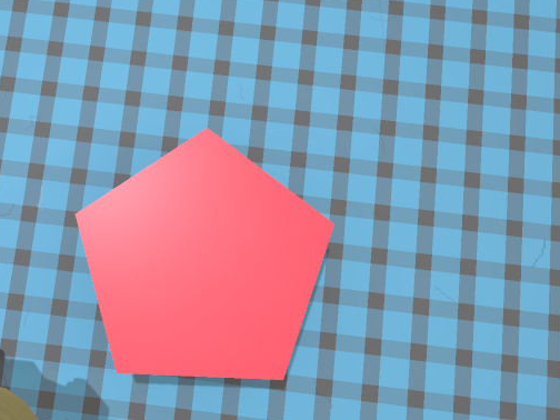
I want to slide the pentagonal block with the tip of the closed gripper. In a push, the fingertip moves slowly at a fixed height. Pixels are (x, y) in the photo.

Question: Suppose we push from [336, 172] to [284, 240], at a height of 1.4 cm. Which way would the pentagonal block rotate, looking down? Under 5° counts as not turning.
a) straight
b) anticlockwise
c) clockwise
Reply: c

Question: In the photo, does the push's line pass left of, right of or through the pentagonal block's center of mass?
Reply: Right of it
